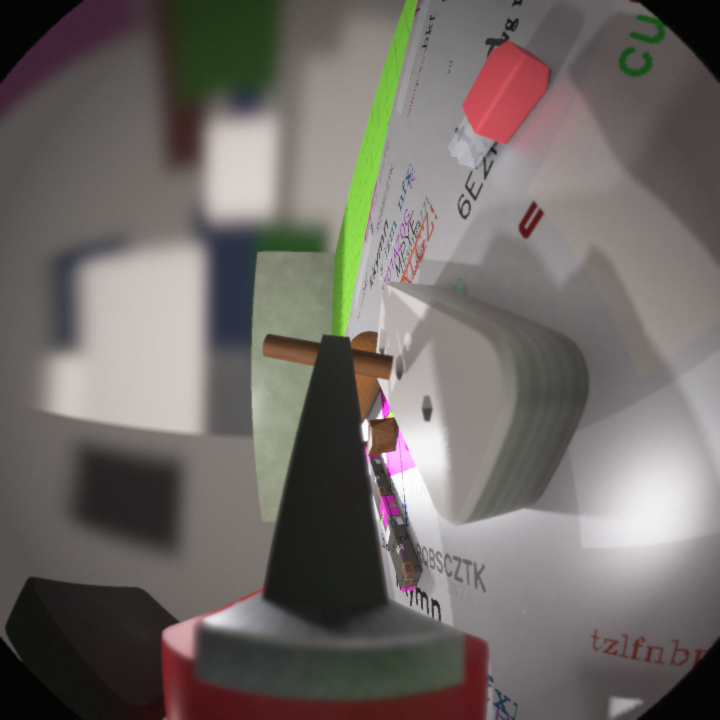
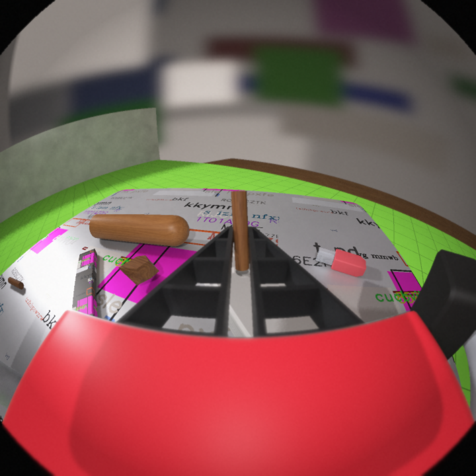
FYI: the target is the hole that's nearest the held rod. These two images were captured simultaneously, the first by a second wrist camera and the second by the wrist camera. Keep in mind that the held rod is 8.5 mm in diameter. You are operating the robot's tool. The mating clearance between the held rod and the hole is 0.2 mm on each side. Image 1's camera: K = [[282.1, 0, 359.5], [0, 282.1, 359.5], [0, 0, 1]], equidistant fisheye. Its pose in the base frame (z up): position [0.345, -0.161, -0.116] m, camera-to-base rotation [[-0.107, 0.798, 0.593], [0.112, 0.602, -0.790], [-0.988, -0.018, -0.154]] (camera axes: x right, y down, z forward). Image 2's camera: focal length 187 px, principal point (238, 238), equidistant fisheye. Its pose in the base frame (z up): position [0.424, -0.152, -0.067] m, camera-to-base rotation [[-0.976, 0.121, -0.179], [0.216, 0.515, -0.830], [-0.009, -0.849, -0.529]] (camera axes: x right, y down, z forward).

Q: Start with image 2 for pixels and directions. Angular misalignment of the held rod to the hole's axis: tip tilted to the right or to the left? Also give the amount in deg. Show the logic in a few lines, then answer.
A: Tip at (242, 267)
30 mm back along its center line: (240, 218)
If it were straight, that would be at (242, 223)
The difference has a component of 2.6 px to the left
At about 1.88 px/mm, that's 2.6 / 1.88 = 1.4 mm
Its rear end leans asin(1.4 / 30) = 3° that way, so its tip points to the right
So: right, 3°

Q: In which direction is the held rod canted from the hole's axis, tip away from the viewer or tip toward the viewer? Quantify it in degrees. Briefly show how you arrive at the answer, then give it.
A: If it were straight, the held rod would be seen about 49° from end-on
It's seen about 63° from end-on
Its rear end leans 63 - 49 = 14° away from the viewer, so its tip points toward the viewer
So: toward, 14°
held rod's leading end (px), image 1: (391, 367)
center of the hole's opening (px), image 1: (399, 366)
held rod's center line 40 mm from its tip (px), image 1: (279, 347)
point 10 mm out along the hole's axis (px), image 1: (370, 366)
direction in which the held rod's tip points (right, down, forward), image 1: [0.98, 0.18, -0.04]
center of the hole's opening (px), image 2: (243, 271)
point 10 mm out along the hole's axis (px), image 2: (243, 258)
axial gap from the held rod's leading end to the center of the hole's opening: 2.8 mm
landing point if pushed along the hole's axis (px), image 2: (242, 271)
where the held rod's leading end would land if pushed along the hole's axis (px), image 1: (398, 368)

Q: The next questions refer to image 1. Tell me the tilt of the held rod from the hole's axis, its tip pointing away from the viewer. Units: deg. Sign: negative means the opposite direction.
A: -11

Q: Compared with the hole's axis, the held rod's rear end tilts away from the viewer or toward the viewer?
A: away
